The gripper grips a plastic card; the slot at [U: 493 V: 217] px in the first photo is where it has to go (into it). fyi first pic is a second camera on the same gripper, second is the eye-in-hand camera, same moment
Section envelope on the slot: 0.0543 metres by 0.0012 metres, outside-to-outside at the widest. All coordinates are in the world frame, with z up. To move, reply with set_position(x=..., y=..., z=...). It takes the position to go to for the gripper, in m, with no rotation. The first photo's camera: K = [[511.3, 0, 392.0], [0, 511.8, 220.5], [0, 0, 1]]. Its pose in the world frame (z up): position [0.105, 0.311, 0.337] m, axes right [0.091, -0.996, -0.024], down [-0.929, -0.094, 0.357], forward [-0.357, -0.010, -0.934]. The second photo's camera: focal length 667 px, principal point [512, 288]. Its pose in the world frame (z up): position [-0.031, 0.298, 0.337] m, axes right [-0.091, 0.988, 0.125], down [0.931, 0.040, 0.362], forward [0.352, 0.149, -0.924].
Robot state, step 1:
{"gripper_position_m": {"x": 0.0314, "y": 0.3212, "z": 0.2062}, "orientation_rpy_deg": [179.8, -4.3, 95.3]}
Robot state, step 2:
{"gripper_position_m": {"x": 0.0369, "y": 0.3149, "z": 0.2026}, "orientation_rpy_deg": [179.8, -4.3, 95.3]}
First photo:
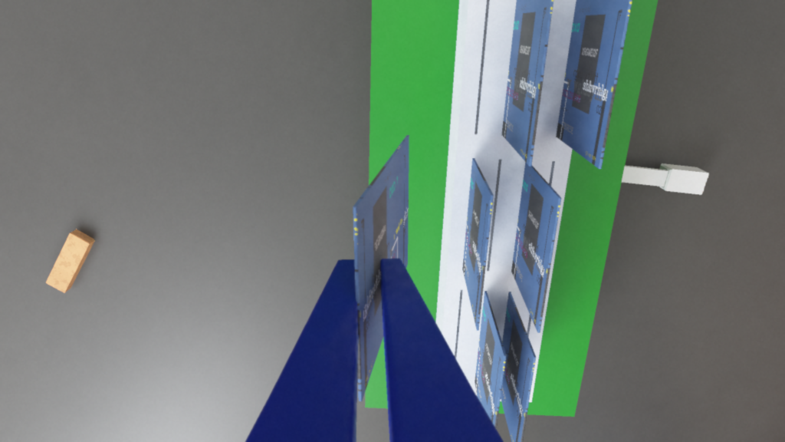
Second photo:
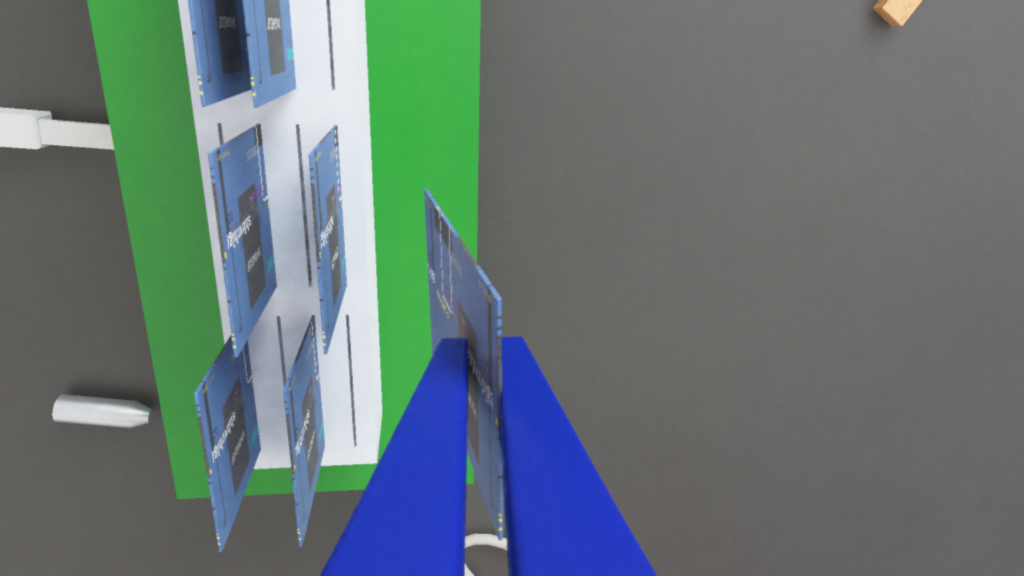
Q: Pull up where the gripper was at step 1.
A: {"x": 0.0314, "y": 0.3212, "z": 0.2062}
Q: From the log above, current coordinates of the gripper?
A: {"x": 0.0369, "y": 0.3149, "z": 0.2026}
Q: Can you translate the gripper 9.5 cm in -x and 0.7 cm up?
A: set_position(x=-0.0581, y=0.3149, z=0.2096)
